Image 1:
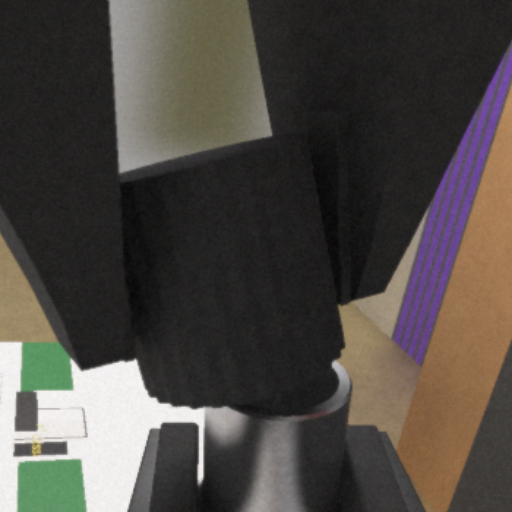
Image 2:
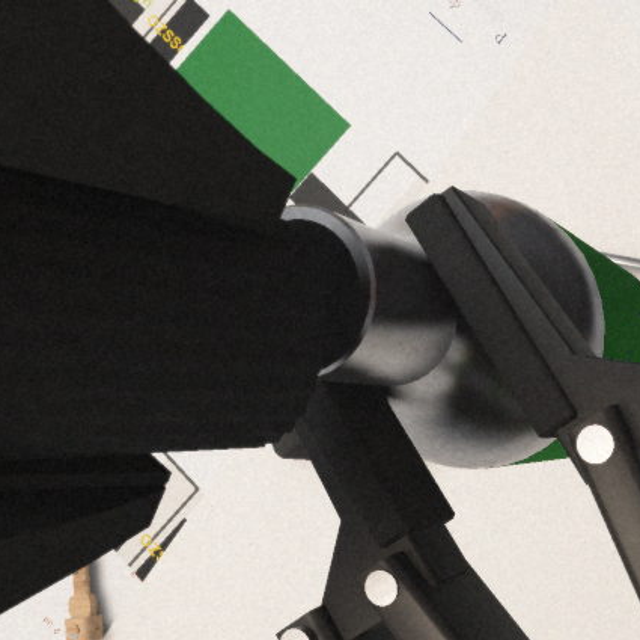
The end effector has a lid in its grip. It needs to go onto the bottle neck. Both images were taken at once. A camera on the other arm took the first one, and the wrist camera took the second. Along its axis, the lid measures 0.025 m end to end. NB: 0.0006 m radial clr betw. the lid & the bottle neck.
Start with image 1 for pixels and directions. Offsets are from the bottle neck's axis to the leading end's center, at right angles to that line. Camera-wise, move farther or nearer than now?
Farther
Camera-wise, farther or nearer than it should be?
Nearer
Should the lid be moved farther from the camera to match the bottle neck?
Yes
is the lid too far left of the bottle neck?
yes
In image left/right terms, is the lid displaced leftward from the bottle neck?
Yes
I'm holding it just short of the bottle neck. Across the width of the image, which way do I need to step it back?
To the right.
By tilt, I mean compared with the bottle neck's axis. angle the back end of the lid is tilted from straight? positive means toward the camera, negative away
-7°
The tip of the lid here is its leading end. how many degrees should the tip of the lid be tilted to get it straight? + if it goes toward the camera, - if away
-7°
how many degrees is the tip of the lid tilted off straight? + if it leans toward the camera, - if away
+7°
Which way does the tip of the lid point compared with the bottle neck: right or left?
Right
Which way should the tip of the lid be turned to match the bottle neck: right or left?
Left
